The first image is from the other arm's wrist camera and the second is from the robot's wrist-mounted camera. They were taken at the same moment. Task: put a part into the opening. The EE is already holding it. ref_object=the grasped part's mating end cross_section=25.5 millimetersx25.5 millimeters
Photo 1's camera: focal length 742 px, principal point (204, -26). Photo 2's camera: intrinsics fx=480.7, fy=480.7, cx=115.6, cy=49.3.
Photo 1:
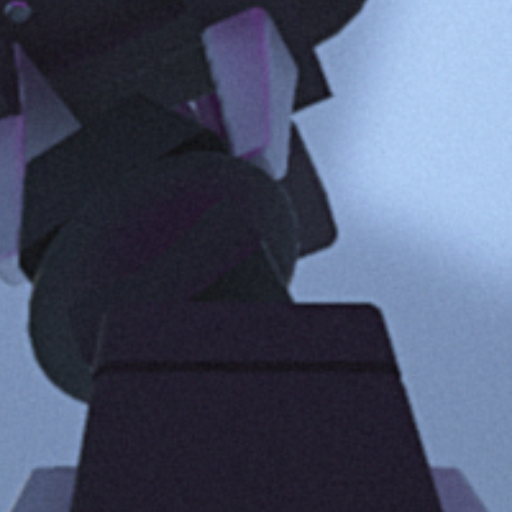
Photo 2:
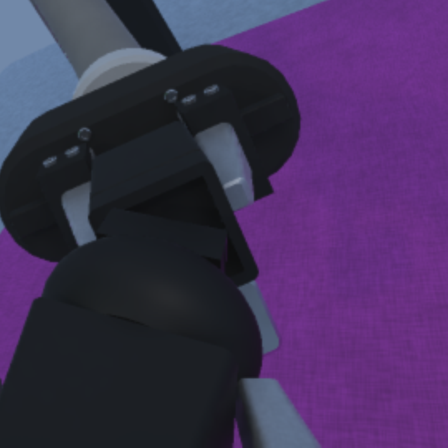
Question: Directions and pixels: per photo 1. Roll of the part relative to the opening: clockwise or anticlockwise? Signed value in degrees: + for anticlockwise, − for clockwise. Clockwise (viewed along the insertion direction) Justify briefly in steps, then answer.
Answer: Across its leading end, its midline runs from (137, 424) to (293, 305)
Matched to the opening, that would run from (127, 396) to (299, 333)
So it's rolled about 25° clockwise
Answer: -25

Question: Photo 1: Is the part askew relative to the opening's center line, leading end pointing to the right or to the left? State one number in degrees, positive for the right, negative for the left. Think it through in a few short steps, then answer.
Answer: Leading end at (217, 363)
50 mm back along its center line: (103, 162)
If it were straight, that would be at (213, 152)
The difference has a component of 107.8 px to the left
At about 5.27 px/mm, that's 107.8 / 5.27 = 20.5 mm
Its tail end leans asin(20.5 / 50) = 24° that way, so its leading end points to the right
Answer: 24

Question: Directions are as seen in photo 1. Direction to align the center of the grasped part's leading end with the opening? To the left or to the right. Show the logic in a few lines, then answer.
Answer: Leading end at (217, 363), opening at (241, 410)
Gap along the axis ≈ 6.8 mm
Pushed straight in, it lands at (218, 409)
Its miss has a component of 22.9 px to the left
Scale that way ≈ 8.35 px/mm
Offset = 22.9 / 8.35 = 2.7 mm
Answer: Right

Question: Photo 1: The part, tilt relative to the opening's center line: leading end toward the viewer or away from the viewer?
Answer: Away
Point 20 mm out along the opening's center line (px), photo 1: (235, 290)
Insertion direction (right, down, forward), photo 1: [0.00, 0.31, -0.95]
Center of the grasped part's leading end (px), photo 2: (167, 266)
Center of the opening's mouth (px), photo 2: (174, 245)
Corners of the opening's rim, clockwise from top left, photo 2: (102, 219), (202, 175), (245, 270), (146, 314)
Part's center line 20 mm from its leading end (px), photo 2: (141, 337)
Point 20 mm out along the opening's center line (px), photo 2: (189, 295)
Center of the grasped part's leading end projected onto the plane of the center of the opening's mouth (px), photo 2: (164, 251)
